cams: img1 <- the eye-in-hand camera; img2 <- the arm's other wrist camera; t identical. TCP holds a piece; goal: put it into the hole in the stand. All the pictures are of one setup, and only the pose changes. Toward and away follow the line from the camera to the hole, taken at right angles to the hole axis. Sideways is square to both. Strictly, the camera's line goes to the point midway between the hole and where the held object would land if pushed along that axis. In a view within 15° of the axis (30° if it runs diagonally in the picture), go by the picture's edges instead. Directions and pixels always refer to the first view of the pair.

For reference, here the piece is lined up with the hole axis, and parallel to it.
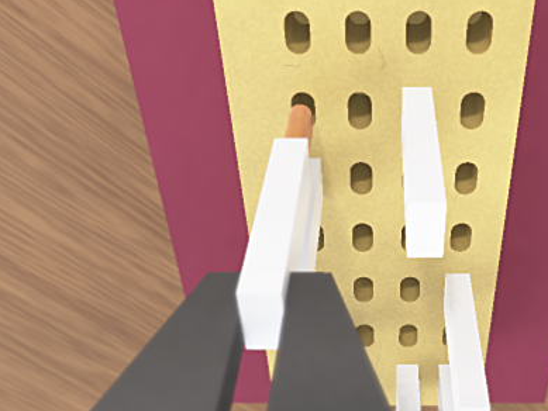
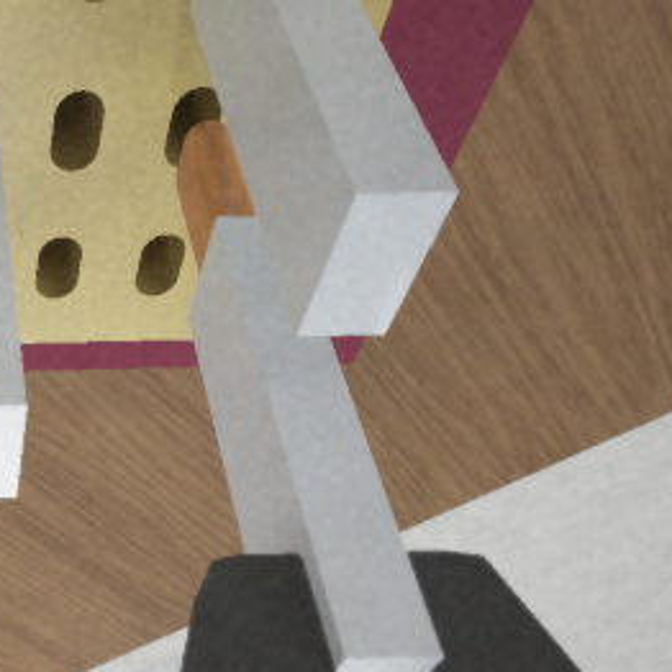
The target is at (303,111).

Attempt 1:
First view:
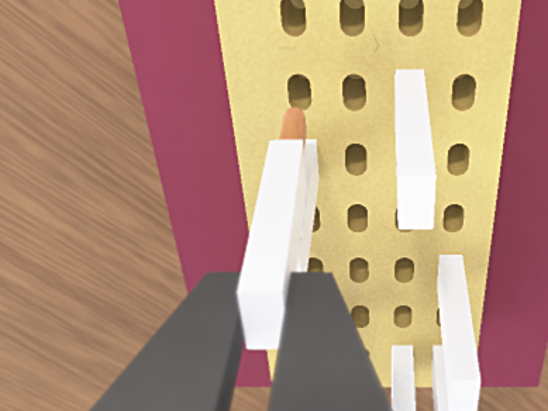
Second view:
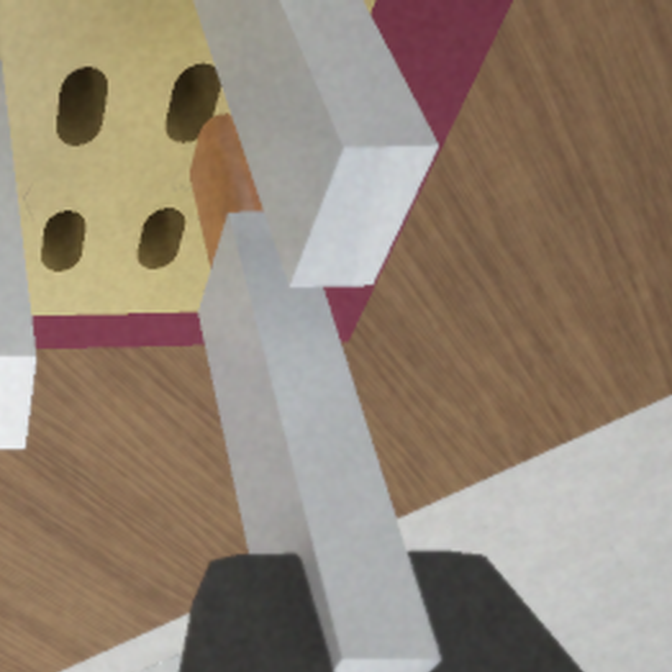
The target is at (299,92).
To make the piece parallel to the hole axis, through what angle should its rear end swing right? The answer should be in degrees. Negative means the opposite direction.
-1

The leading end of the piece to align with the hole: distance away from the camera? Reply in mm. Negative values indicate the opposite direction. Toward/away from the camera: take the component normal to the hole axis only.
-1.6

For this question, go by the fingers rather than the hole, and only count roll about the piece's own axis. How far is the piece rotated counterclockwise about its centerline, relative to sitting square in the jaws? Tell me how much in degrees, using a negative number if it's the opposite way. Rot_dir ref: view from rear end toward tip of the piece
0

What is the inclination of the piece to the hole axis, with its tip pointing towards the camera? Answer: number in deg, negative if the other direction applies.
-1
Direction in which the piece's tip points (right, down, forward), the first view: [-0.02, -0.64, 0.77]

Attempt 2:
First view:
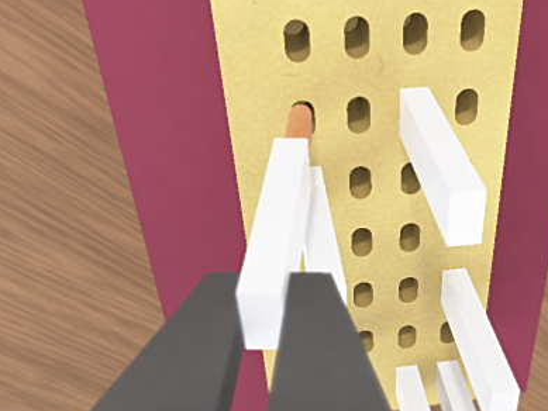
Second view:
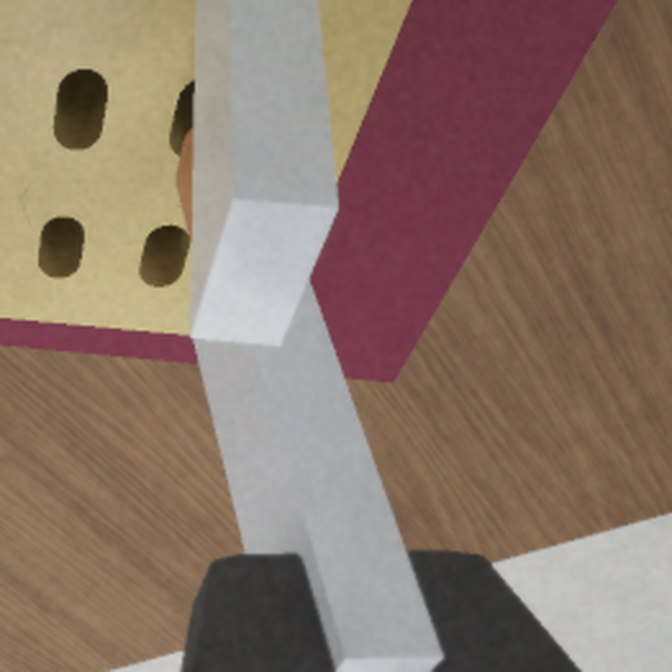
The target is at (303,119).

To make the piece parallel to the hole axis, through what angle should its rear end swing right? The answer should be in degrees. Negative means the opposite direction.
+10

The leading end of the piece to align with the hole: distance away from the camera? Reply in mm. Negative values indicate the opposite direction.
+1.3

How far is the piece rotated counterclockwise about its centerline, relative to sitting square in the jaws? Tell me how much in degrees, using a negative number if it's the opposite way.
0

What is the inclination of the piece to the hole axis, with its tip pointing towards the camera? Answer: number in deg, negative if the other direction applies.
+1
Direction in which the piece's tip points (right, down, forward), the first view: [0.00, -0.64, 0.76]

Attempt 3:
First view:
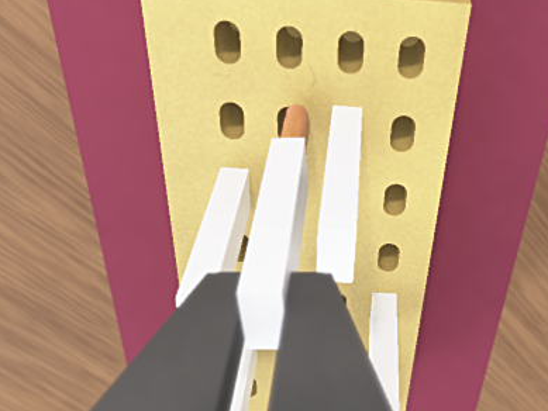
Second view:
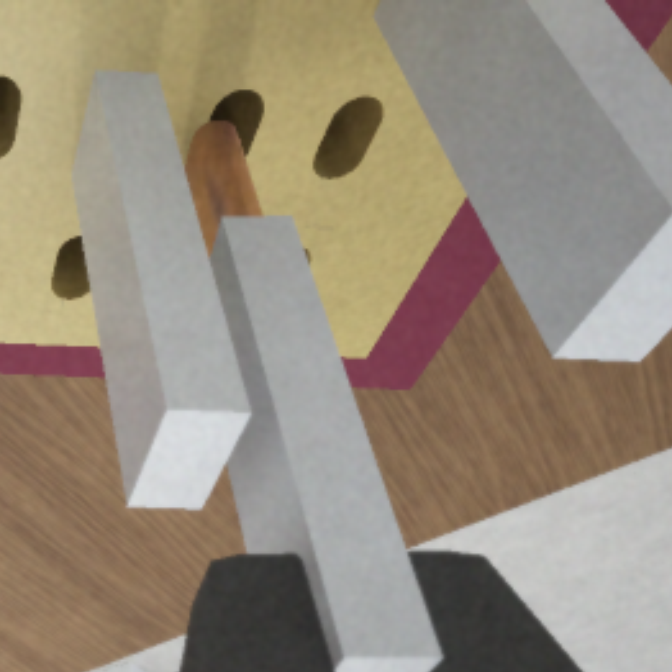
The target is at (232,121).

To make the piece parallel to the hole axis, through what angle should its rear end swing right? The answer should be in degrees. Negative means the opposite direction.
-1

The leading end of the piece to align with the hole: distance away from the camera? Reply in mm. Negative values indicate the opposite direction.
+5.0

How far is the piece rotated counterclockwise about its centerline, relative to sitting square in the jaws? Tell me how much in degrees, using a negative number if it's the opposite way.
0
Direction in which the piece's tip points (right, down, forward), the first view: [-0.01, -0.65, 0.76]

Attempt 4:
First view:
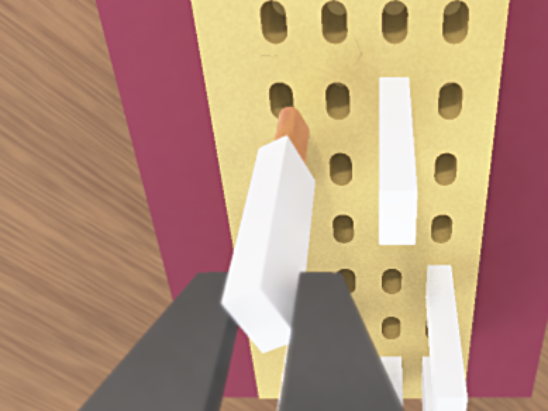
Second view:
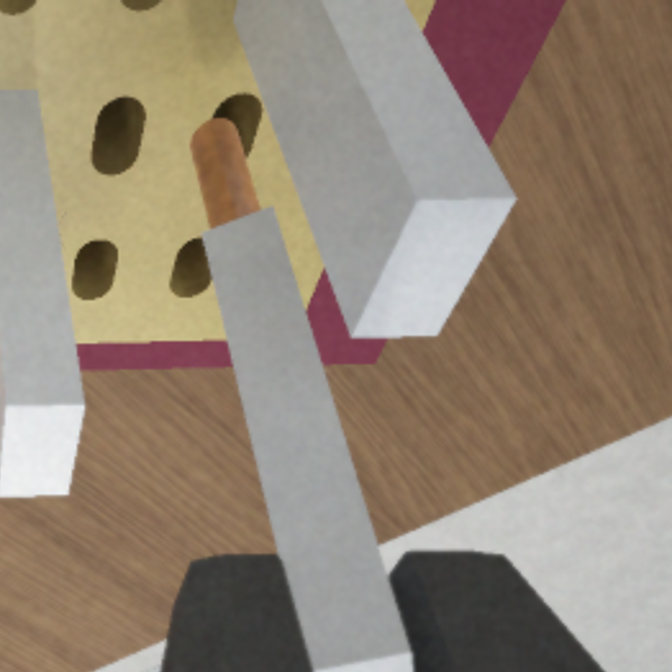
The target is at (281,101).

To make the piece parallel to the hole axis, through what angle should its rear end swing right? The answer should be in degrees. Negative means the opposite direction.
-1

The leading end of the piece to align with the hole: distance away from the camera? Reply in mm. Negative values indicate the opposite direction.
-0.8

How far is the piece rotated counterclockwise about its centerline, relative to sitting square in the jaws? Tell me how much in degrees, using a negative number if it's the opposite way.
+25

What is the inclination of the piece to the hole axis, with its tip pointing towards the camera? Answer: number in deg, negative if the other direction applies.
-1
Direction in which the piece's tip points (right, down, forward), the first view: [-0.02, -0.64, 0.77]

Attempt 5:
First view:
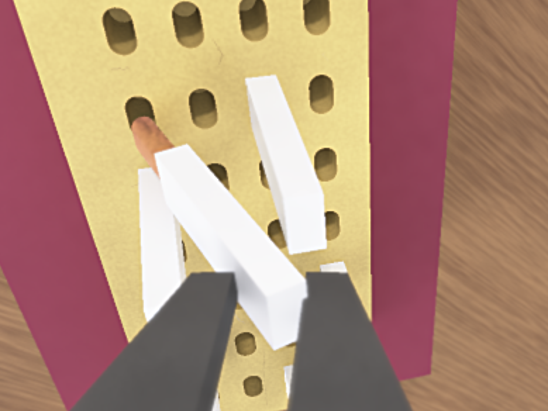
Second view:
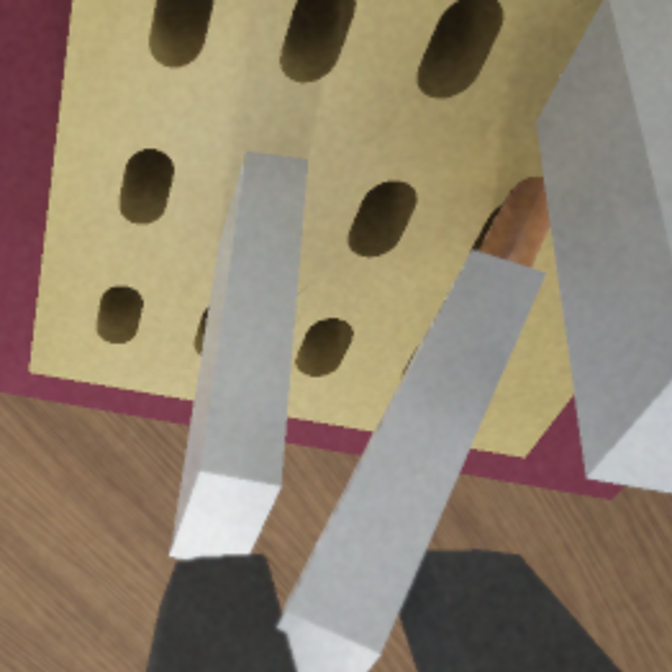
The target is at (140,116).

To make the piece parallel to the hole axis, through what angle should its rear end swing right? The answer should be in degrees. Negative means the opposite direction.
-17

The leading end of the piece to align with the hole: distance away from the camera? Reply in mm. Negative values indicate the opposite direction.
-3.0

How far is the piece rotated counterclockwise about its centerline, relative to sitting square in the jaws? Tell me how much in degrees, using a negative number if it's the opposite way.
-1
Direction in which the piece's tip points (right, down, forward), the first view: [-0.55, -0.56, 0.62]
